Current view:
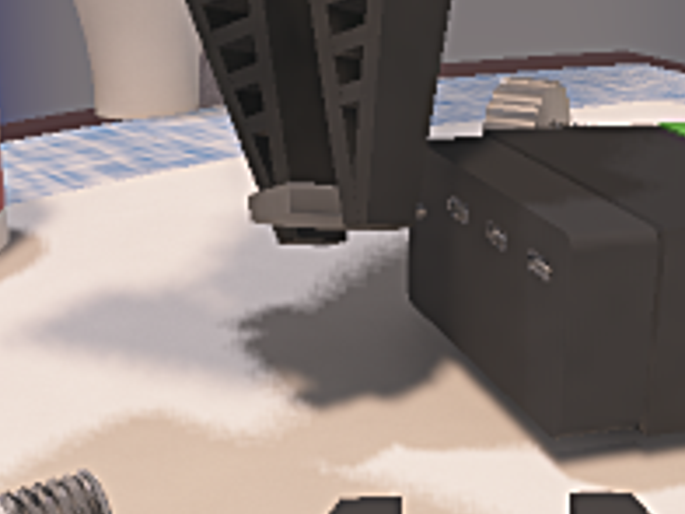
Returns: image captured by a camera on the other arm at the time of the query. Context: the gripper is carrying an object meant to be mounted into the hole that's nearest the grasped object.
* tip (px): [407, 214]
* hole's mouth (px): [458, 209]
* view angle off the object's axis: 37.2°
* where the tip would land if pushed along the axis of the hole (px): [460, 210]
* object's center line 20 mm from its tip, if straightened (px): [303, 224]
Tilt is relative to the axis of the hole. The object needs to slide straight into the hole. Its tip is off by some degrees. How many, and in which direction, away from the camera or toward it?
34.3 degrees, away from the camera.
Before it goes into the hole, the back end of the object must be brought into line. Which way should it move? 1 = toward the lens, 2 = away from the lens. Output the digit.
2
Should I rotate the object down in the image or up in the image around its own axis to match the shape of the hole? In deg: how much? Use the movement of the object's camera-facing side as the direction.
Can't tell exactly from this view: probably between 8.0° down and 46.0° down. I'd look again from closer, or from another side.
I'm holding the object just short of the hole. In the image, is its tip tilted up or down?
Down
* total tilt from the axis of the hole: 34.8°
